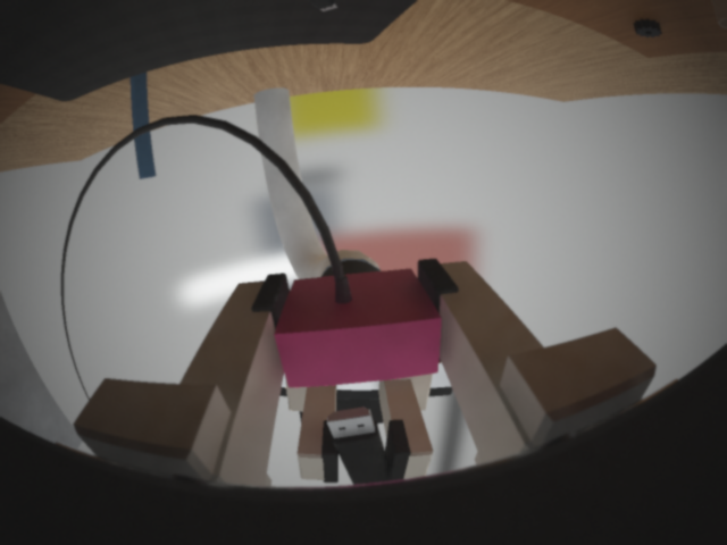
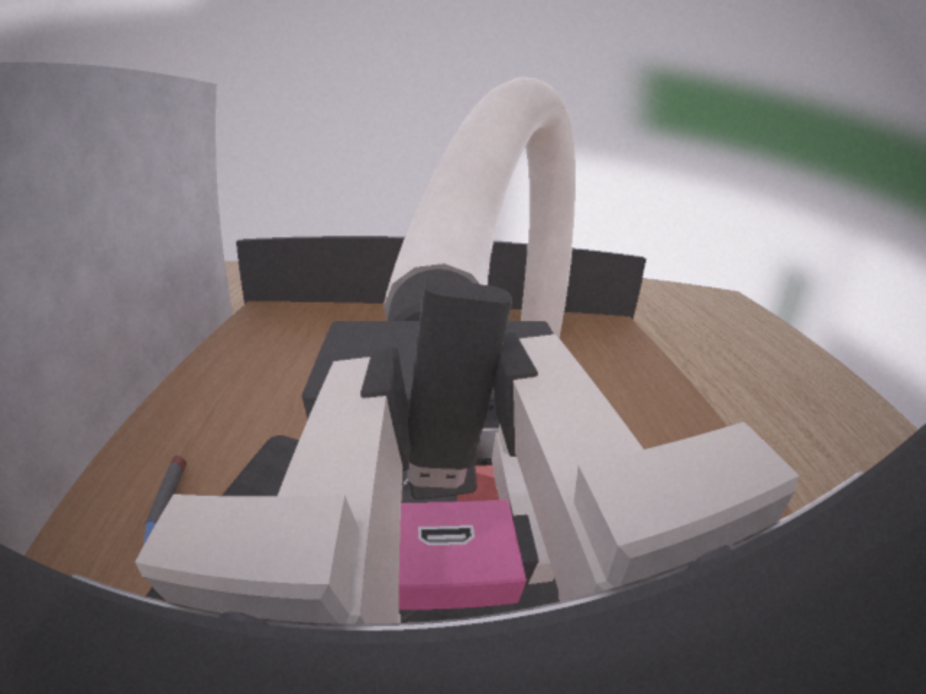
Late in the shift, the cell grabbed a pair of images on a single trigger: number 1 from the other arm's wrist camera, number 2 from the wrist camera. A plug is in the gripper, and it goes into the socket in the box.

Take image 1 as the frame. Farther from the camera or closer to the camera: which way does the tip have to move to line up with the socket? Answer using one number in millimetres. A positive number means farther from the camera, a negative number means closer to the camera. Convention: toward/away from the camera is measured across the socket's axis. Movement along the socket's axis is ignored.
-1
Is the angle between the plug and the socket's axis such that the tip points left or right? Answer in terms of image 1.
left
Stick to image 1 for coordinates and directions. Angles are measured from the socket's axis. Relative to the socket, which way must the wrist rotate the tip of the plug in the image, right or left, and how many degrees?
Right, 7 degrees
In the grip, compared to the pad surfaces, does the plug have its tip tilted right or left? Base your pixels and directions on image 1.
left
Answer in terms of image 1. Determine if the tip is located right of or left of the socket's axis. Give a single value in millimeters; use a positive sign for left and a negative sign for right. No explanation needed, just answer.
3
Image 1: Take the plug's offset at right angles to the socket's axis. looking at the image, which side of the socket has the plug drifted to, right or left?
left
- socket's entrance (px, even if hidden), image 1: (349, 352)
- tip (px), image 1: (348, 413)
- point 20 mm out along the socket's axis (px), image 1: (356, 403)
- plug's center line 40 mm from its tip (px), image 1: (370, 474)
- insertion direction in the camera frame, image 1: [-0.08, -0.93, -0.36]
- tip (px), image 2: (435, 481)
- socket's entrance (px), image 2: (446, 535)
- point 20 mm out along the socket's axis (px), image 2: (447, 492)
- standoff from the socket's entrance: 25 mm
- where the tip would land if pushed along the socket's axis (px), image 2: (436, 537)
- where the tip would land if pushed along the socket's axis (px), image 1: (338, 352)
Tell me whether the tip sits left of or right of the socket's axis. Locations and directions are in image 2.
left
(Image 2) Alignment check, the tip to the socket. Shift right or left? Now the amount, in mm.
right, 3 mm
